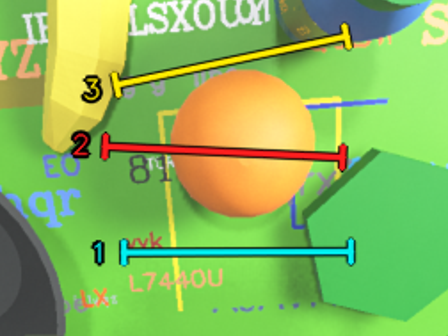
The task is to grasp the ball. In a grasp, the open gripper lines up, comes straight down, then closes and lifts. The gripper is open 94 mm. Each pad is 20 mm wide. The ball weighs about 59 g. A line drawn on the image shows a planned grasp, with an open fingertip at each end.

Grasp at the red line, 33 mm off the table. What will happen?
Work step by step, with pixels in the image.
Open fingertips: [105, 146] and [342, 157]
Way in: clear.
The fingers overlap it by 24 mm from their tips.
Width at the pads: 55 mm
Once gripped, the pads press on it about 10° from head-on.
Weight: about 59 g
Center of mass: [242, 146], 2 mm horizontally from the middle of where it's gripped
The pads can hold that.
Answer: It's held firmly, and lifts cleanly.
